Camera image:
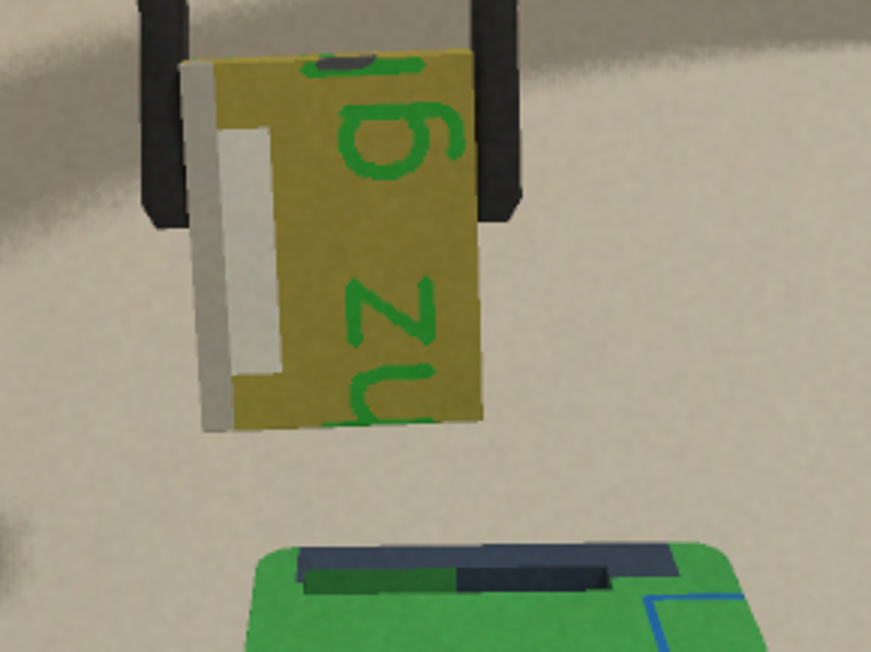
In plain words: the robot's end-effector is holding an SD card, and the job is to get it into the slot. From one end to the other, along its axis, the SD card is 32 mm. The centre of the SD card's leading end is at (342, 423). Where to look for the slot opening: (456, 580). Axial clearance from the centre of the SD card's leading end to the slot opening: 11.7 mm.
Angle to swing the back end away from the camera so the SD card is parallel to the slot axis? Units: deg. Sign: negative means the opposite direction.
-3
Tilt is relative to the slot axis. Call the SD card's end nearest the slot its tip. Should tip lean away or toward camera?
away
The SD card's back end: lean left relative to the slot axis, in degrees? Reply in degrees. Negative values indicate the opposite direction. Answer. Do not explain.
1
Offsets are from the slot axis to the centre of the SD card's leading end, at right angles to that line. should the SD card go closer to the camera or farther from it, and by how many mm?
closer to the camera, 6 mm
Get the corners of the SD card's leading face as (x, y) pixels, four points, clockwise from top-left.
(204, 424), (481, 412), (483, 422), (202, 433)
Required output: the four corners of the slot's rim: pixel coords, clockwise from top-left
(304, 570), (606, 565), (613, 590), (302, 595)
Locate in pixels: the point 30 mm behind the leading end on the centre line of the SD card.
(327, 79)
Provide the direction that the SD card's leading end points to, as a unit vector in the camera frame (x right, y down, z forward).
[0.04, 0.98, 0.17]
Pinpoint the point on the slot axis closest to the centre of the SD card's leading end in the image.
(456, 452)
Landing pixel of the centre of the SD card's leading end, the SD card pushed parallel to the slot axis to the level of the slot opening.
(345, 545)
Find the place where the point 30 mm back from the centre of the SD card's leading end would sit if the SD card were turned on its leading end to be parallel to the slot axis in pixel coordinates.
(335, 83)
